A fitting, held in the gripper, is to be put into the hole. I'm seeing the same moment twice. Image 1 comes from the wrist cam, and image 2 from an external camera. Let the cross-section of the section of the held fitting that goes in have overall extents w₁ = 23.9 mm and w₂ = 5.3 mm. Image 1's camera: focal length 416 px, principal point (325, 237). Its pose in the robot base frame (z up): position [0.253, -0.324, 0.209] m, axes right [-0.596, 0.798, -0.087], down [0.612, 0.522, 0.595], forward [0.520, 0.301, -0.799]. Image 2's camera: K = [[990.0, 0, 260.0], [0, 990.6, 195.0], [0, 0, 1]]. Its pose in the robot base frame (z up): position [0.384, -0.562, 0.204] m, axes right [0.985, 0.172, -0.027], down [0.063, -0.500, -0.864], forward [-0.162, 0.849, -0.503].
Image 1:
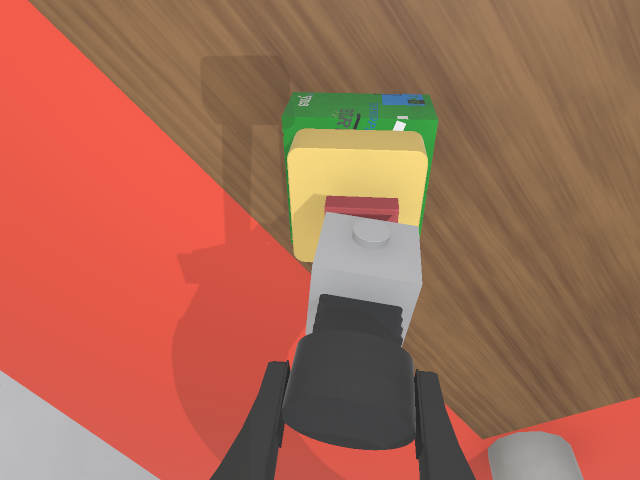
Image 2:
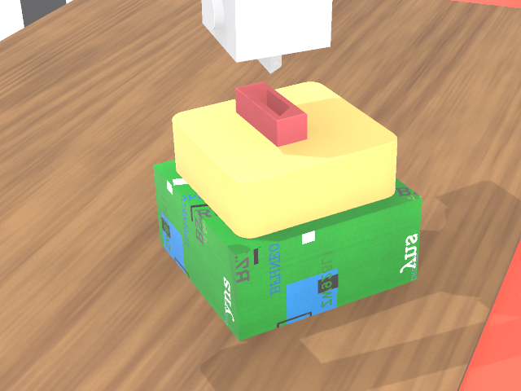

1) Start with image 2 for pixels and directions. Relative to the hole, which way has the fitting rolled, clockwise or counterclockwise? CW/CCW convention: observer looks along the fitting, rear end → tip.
clockwise

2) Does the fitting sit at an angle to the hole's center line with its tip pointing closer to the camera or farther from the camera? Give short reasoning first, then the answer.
Tip at (264, 58)
10 mm back along its center line: (264, 30)
If it were straight, that would be at (264, 29)
The difference has a component of 0.5 px closer to the camera
At about 1.1 px/mm, that's 0.5 / 1.1 = 0.5 mm
Its rear end leans asin(0.5 / 10) = 3° that way, so its tip points farther from the camera
So: farther

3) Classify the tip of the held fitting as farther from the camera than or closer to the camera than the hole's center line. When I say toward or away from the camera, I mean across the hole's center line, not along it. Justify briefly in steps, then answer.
Image 2: tip at (264, 58), hole at (270, 99)
Image 1: tip at (366, 239), hole at (361, 220)
Let g be the gap along the axis, d the offset away from image 2's camera, and s the offset to the right in image 2
s ≈ -1.4 mm
In image 2 it looks 13.7 mm out along the axis: 0.91 g + 0.42 d = 13.7
In image 1 it looks 2.4 mm across the axis (right is positive): 0.88 d - 0.47 s = 2.4
Solving: g = 14.1 mm, d = 2.0 mm
So: farther
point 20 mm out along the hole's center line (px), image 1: (360, 249)
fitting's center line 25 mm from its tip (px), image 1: (362, 283)
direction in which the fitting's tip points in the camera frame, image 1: [0.14, -0.59, 0.79]
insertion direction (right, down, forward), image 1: [0.09, -0.59, 0.80]
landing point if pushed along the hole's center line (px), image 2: (265, 97)
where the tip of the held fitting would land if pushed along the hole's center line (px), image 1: (366, 219)
